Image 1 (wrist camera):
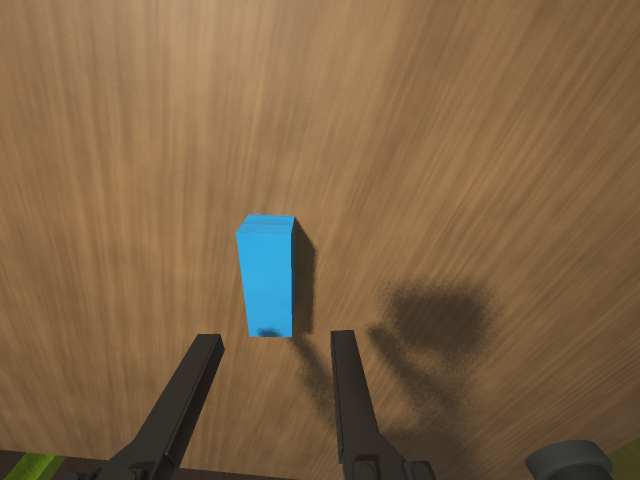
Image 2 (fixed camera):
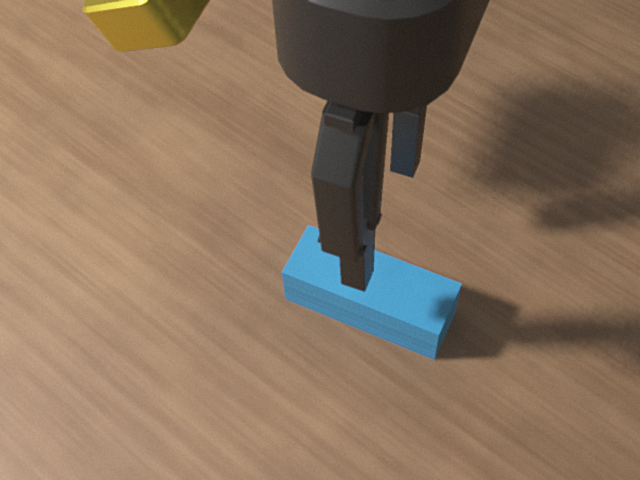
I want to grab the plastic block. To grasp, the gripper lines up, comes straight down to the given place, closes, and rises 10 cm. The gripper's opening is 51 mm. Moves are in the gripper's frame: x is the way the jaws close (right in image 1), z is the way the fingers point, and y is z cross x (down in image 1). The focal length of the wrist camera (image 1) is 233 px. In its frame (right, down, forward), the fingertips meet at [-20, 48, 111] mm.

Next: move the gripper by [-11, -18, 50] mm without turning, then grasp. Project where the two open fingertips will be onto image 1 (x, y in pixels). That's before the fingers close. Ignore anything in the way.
[226, 256] and [307, 254]

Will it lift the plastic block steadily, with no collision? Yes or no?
Yes
